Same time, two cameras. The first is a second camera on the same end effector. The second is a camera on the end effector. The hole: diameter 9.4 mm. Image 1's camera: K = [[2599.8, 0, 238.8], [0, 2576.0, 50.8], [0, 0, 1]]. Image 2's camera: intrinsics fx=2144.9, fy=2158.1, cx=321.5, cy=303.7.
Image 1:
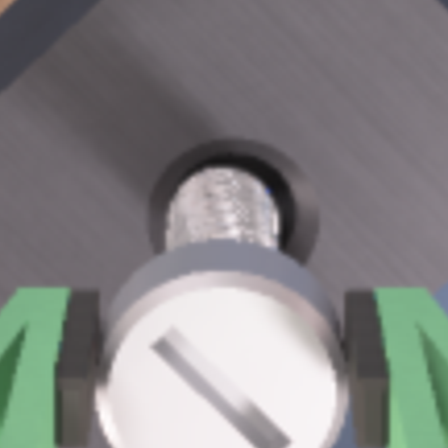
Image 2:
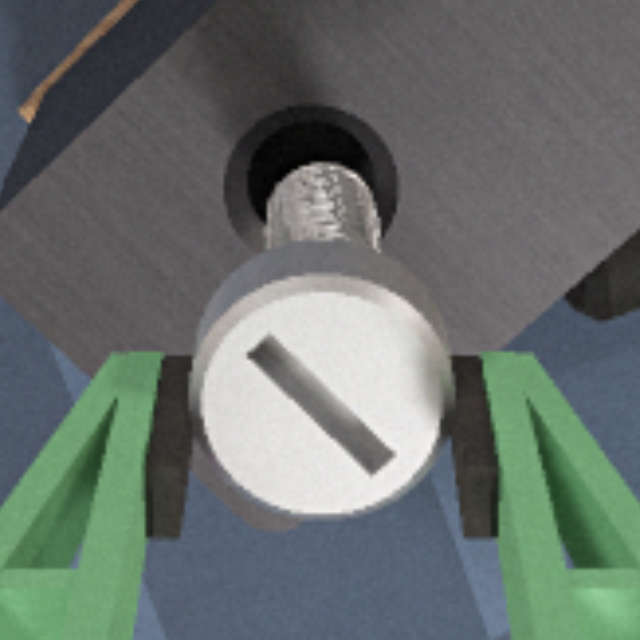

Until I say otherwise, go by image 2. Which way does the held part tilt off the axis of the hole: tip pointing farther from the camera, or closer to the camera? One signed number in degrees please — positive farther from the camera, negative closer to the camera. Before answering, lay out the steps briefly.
If it were straight, the held part would be seen about 18° from end-on
It's seen about 18° from end-on
Its tail end leans 18 - 18 = 0°
=> 0
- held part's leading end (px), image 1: [222, 217]
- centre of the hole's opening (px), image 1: [233, 220]
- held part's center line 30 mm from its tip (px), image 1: [222, 369]
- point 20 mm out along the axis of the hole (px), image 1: [234, 314]
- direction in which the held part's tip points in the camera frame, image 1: [-0.01, -0.25, 0.97]
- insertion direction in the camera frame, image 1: [-0.01, -0.25, 0.97]
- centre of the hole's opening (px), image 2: [311, 189]
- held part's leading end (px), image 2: [322, 214]
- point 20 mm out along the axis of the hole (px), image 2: [309, 286]
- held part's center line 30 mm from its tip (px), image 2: [322, 377]
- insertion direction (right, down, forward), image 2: [0.00, -0.35, 0.93]
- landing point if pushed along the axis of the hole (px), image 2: [322, 203]
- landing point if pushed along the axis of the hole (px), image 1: [222, 207]
